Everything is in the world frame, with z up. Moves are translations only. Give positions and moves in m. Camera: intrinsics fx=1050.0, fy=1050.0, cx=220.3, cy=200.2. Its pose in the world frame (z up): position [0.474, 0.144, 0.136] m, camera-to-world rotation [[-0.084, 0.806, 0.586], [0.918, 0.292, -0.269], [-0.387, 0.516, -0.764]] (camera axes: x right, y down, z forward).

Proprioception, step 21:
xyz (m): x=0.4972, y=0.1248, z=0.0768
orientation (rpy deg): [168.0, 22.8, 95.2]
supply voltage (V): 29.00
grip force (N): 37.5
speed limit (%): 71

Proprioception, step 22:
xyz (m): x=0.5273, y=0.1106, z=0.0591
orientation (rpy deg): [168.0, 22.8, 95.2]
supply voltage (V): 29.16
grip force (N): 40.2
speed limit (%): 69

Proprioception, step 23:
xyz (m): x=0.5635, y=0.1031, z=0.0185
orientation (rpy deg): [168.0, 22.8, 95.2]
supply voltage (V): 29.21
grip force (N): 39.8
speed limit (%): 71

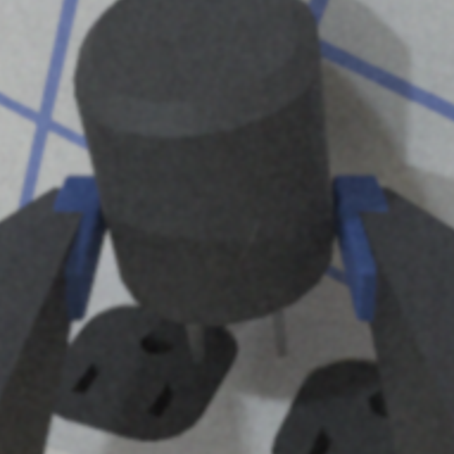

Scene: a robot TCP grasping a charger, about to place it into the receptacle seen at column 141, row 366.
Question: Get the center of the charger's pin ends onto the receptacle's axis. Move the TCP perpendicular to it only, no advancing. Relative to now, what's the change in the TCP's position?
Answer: x=0.0014, y=-0.0113, z=0.0123

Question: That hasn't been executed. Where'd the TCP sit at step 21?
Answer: x=0.4972, y=0.1248, z=0.0768
